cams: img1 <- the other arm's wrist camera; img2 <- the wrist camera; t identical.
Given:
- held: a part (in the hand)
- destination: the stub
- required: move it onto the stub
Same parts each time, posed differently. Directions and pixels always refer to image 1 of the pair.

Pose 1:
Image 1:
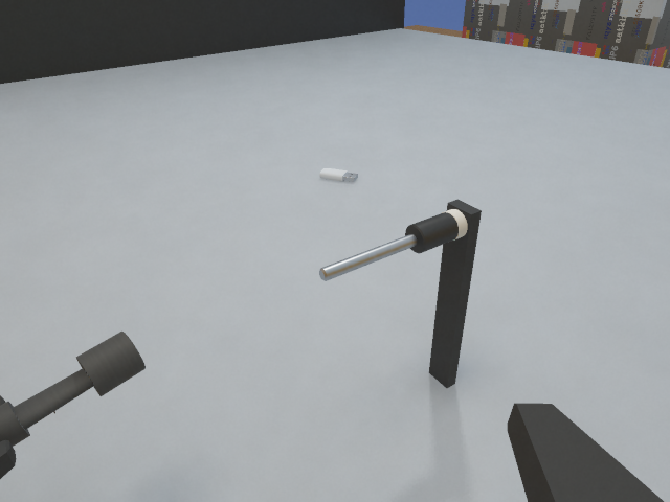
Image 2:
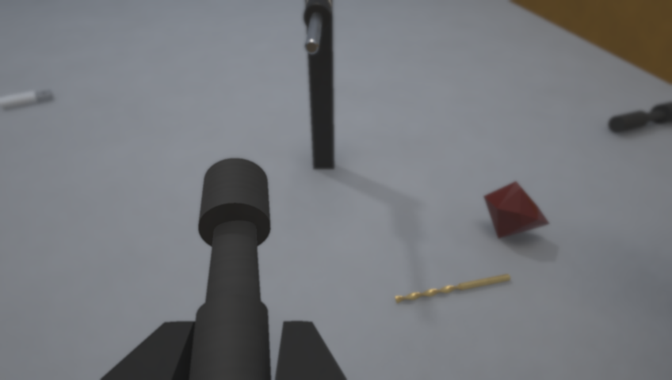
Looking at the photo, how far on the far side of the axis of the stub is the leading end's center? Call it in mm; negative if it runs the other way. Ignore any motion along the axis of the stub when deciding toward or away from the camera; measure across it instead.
21.1
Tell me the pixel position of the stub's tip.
[321, 275]

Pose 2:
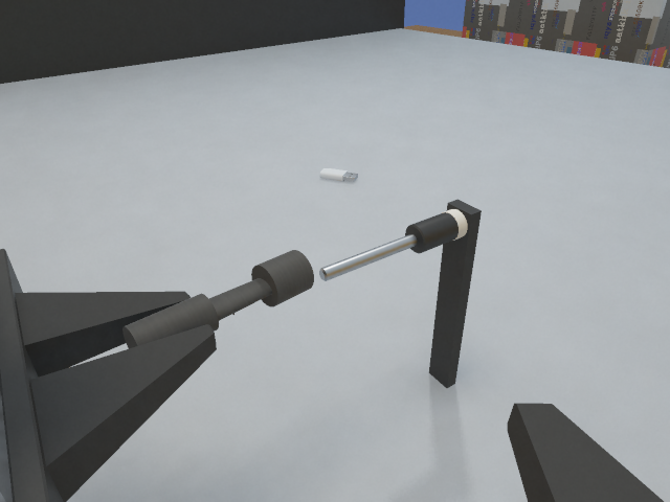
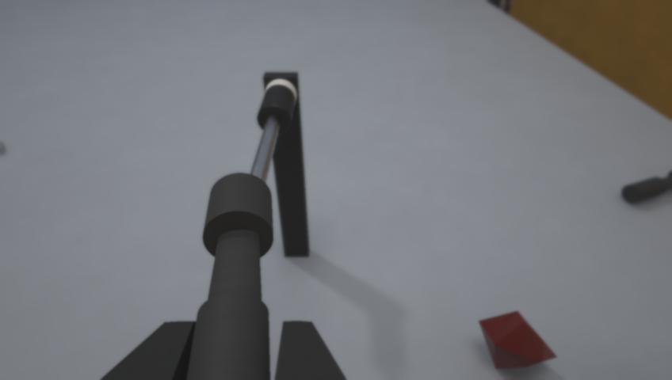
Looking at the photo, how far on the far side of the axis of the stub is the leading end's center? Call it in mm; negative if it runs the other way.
-2.5
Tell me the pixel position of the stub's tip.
[321, 275]

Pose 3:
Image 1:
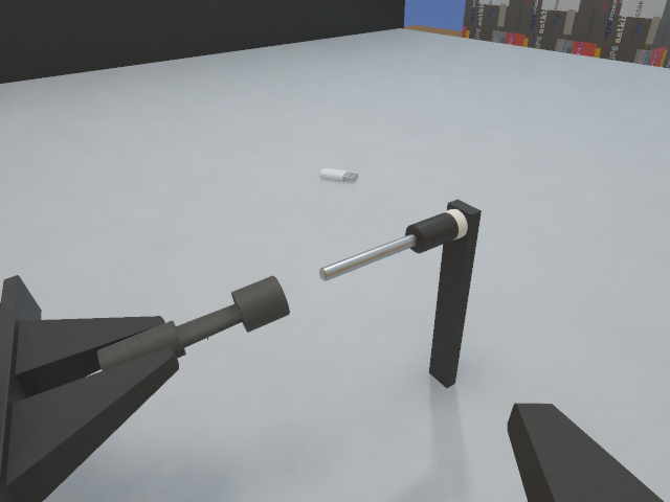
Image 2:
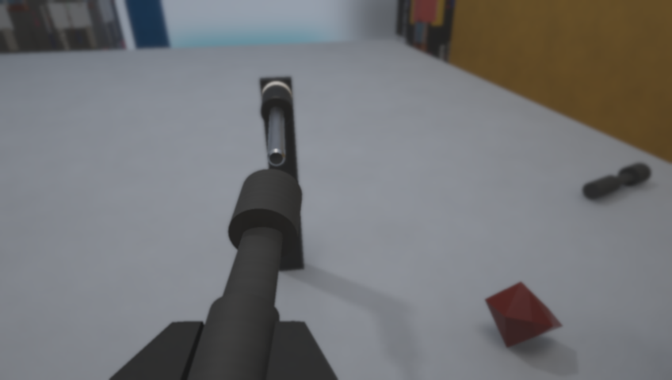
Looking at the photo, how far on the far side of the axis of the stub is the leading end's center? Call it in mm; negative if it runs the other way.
2.6
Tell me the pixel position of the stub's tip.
[321, 275]

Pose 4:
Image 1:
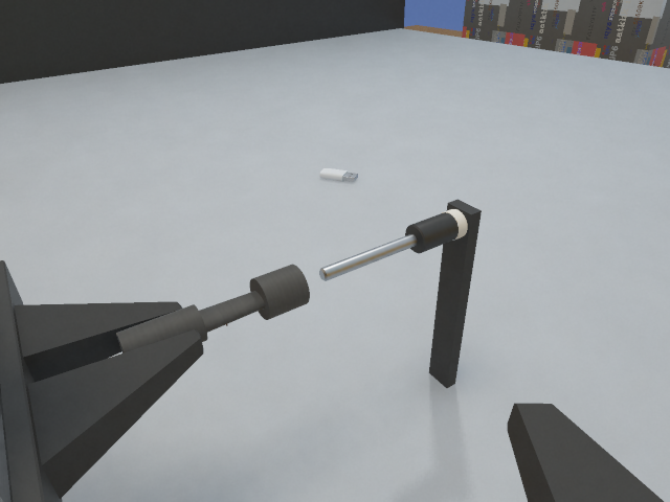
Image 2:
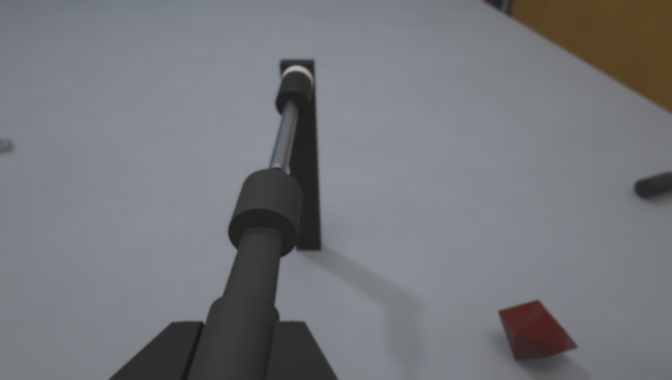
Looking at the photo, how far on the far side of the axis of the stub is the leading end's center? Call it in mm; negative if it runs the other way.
0.0
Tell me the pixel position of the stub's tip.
[321, 275]

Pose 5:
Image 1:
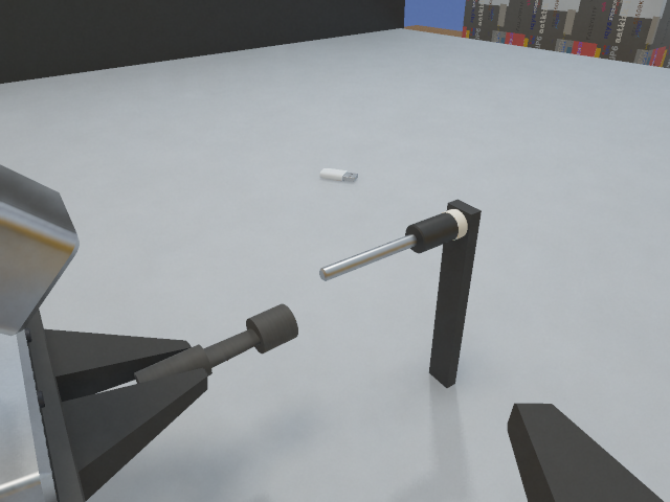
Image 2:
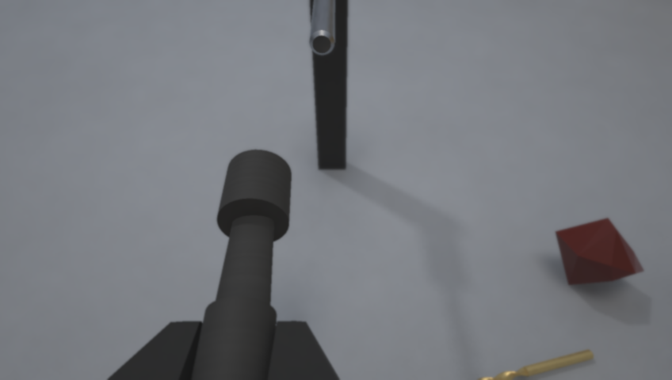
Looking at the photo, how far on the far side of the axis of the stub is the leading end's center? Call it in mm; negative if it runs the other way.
32.0
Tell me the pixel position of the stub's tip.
[321, 275]

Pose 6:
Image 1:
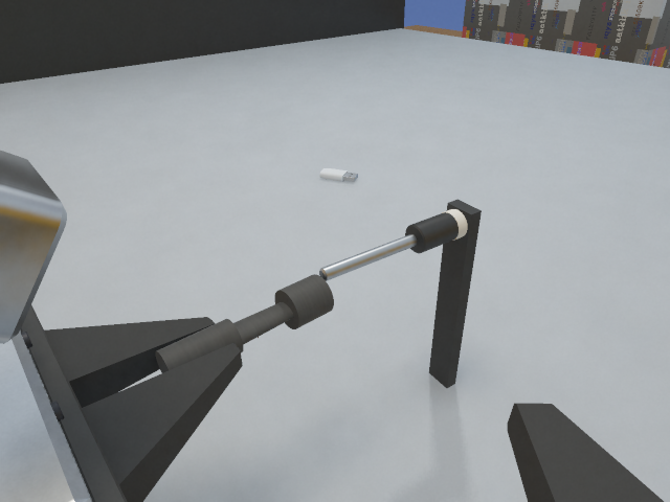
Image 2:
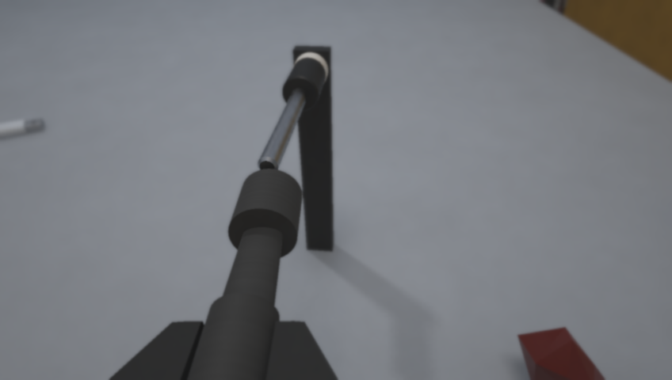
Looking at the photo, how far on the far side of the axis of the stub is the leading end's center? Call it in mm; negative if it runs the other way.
4.2
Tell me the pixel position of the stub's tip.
[321, 275]
